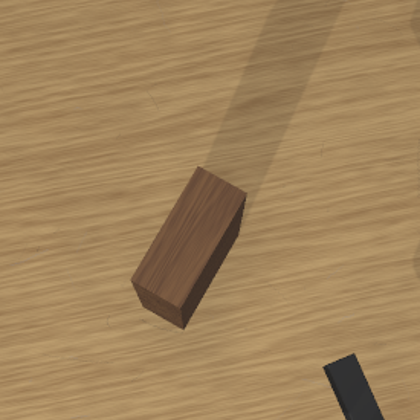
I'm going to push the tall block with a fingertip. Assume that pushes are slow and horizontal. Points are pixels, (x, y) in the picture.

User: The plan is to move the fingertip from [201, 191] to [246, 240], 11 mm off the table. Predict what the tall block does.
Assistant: It slides, and turns clockwise by about 15° (seen from above).
